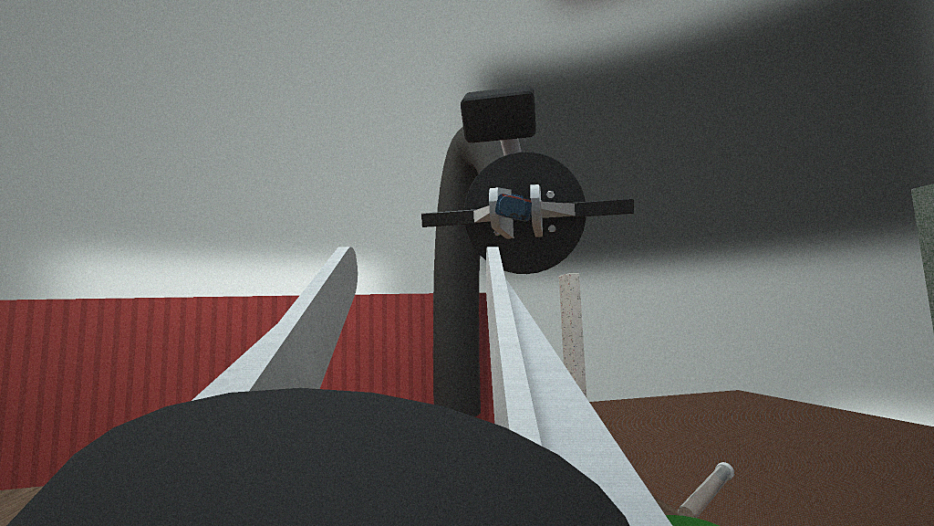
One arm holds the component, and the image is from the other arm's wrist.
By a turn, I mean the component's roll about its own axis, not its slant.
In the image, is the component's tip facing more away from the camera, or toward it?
toward
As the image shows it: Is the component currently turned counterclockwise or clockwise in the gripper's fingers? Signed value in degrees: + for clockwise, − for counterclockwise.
16
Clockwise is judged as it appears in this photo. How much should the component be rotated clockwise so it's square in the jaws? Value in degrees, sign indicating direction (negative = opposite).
-16
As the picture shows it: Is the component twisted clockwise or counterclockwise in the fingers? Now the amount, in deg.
clockwise, 16 degrees
